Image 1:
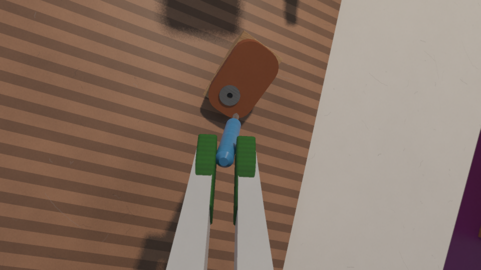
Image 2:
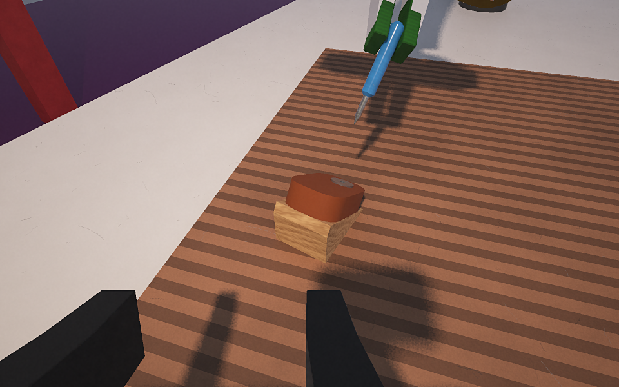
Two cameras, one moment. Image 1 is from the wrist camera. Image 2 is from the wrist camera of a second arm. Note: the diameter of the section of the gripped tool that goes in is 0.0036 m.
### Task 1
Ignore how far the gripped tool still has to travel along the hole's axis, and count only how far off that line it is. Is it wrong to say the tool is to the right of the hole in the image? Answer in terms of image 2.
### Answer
Yes
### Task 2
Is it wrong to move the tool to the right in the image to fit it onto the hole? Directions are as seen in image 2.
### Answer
No
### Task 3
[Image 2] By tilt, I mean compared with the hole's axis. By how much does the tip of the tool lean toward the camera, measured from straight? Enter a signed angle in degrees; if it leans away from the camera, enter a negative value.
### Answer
2°
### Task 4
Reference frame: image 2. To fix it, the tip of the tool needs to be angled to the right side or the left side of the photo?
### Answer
It needs to be angled to the right side.
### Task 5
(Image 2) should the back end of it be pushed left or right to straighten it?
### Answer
left
